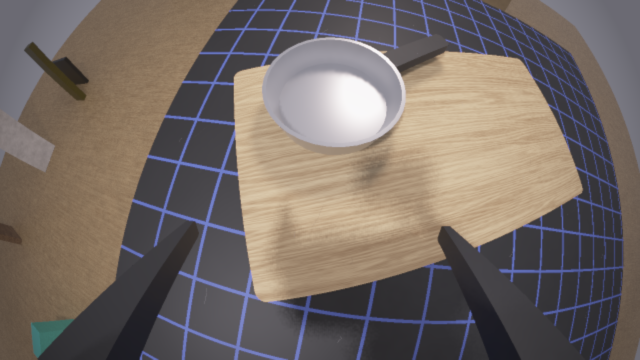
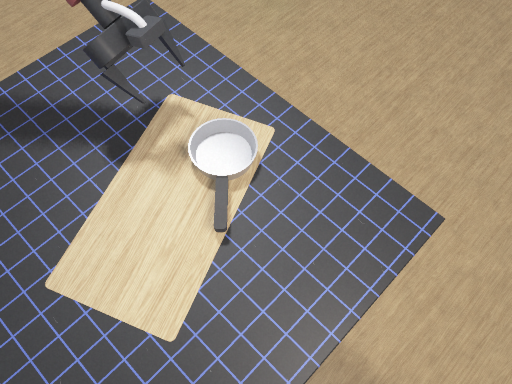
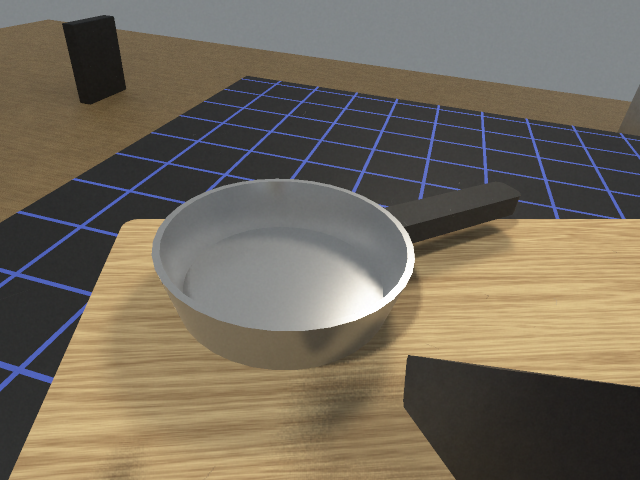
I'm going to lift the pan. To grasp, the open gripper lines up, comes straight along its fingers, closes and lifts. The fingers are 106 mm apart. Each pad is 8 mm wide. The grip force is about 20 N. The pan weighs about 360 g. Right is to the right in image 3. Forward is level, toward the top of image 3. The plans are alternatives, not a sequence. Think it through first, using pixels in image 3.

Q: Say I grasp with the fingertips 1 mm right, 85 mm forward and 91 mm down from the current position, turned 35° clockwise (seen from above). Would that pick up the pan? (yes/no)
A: Open fingertips: (154, 283) and (310, 412)
Their height above the table: 10 mm
Way in: clear.
The fingers overlap it by 16 mm from their tips.
They only catch its edge, so the first finger pushes it aside.
Answer: no

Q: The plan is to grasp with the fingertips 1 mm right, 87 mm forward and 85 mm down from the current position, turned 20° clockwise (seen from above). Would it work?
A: Open fingertips: (130, 285) and (330, 375)
Their height above the table: 16 mm
Way in: clear.
The fingers overlap it by 18 mm from their tips.
They only catch its edge, so the first finger pushes it aside.
Answer: No.
